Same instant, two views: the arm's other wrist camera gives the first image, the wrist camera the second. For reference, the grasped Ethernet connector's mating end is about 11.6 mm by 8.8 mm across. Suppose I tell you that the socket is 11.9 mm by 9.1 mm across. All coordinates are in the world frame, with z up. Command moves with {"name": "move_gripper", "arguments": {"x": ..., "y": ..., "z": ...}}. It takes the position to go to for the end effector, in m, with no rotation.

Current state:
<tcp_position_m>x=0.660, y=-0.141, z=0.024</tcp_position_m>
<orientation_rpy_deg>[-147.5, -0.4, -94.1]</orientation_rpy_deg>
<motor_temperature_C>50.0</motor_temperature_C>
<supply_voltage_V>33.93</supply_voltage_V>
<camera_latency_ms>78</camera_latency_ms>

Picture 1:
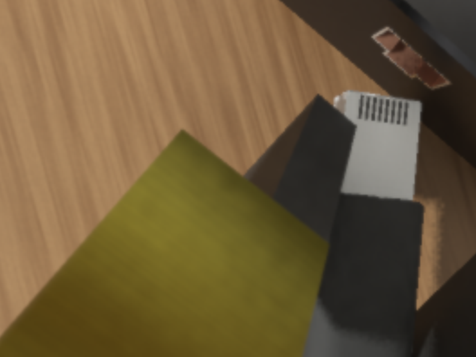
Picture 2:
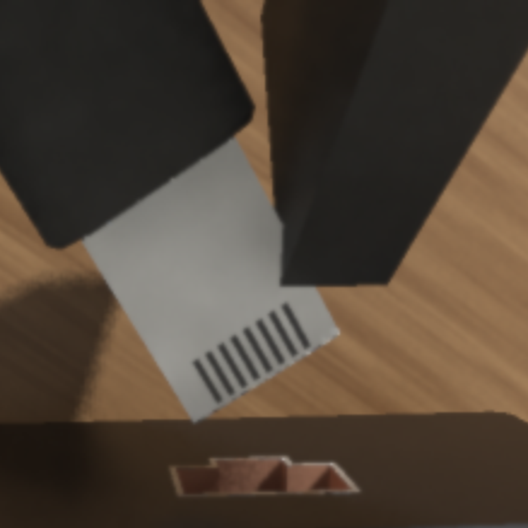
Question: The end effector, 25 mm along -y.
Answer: {"name": "move_gripper", "arguments": {"x": 0.660, "y": -0.166, "z": 0.024}}
